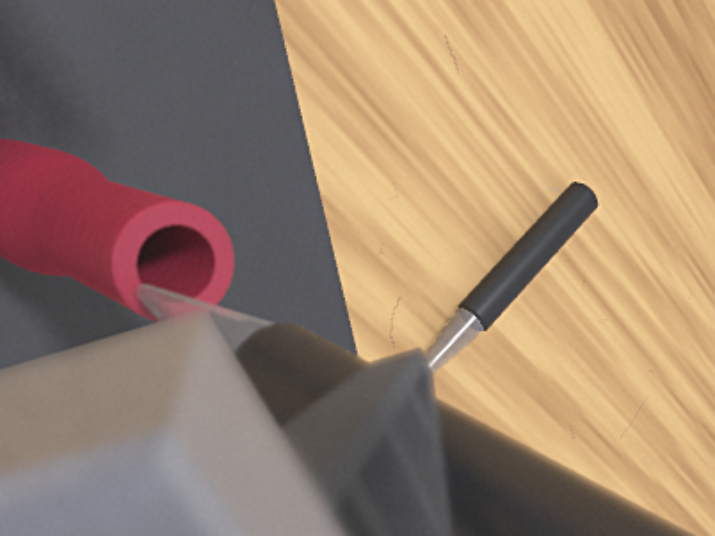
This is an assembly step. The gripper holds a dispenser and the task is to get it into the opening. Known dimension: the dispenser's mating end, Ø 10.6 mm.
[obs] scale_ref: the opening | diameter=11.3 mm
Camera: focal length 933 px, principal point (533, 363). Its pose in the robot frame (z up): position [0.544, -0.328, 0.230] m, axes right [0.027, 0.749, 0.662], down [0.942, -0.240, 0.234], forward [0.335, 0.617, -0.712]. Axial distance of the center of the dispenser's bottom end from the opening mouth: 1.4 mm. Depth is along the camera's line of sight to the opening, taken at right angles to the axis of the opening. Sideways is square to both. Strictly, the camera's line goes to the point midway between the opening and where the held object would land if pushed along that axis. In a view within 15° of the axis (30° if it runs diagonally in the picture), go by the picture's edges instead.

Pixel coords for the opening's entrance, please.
(176, 264)

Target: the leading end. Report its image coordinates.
(143, 291)

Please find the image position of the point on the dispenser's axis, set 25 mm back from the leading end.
(224, 342)

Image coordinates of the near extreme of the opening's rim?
(140, 247)

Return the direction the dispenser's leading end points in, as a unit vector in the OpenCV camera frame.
[-0.67, -0.29, 0.68]

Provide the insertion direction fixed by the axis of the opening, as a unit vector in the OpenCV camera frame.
[-0.66, -0.23, 0.71]

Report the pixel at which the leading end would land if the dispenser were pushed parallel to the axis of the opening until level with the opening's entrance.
(140, 290)

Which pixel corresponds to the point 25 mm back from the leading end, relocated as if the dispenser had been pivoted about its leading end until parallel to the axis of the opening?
(220, 329)

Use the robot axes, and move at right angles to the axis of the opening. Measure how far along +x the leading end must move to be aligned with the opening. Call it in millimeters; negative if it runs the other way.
-2.7

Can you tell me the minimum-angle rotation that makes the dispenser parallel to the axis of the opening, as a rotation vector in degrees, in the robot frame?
[1, -4, 0]

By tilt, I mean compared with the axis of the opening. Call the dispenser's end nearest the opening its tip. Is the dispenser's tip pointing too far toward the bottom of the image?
No

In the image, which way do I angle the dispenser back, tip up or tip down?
Tip down

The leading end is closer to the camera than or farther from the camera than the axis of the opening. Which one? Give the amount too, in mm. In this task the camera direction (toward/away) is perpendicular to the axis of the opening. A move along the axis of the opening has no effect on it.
3.0 mm closer

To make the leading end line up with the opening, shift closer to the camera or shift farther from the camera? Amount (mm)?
3.0 mm farther

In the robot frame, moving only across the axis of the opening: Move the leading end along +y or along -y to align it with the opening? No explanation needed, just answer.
+y

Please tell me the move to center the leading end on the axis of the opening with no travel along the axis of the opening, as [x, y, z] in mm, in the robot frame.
[-2.7, 5.6, 0.0]

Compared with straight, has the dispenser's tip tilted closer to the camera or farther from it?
Closer to the camera.

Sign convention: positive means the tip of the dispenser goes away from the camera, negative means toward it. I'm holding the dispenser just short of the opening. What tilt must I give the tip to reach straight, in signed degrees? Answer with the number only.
3
